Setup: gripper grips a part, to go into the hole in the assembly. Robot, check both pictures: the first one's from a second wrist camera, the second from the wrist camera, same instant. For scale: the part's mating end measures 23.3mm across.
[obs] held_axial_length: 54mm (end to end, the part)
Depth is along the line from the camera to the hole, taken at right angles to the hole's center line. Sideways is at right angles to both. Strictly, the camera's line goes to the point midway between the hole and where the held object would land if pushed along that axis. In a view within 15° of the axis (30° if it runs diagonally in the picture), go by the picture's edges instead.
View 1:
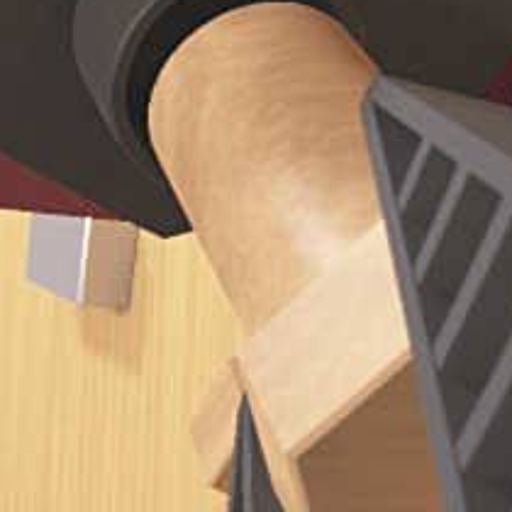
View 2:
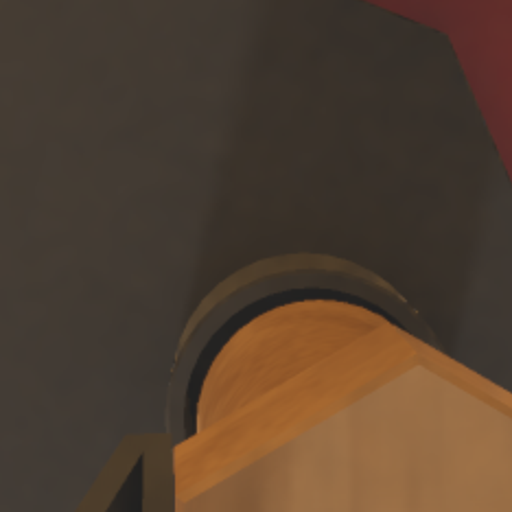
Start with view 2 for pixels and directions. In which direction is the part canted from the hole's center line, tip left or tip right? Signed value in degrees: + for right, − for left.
-3

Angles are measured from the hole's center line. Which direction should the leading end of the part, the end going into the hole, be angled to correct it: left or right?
right

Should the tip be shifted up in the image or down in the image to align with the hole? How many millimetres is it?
down, 0.4 mm
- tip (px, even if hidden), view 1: [252, 94]
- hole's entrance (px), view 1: [241, 81]
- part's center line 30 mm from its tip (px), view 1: [365, 264]
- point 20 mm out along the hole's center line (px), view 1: [316, 175]
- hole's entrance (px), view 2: [313, 419]
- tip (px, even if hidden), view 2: [318, 420]
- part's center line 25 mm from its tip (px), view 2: [353, 497]
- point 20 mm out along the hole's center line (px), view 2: [327, 471]
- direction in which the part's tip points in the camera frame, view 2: [0.00, 0.06, 1.00]
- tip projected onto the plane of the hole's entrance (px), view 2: [316, 414]
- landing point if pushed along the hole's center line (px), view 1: [244, 84]

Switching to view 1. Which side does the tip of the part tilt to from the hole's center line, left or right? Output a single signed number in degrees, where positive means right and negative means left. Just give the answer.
3

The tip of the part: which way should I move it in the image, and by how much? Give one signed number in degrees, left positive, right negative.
3°
